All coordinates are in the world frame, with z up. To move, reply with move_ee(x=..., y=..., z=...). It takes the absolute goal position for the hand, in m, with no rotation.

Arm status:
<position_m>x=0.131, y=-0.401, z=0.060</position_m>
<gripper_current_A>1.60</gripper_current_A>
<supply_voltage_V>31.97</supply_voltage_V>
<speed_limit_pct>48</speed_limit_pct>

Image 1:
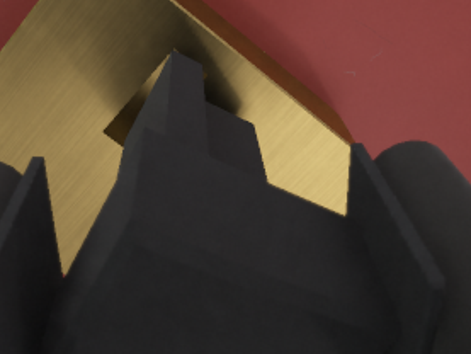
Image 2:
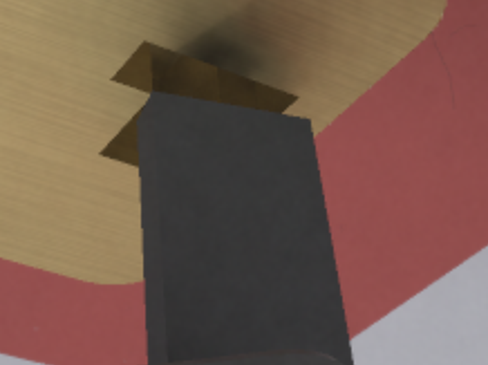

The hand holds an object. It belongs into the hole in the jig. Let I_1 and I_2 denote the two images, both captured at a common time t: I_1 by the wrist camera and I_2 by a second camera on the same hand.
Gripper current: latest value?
1.60 A
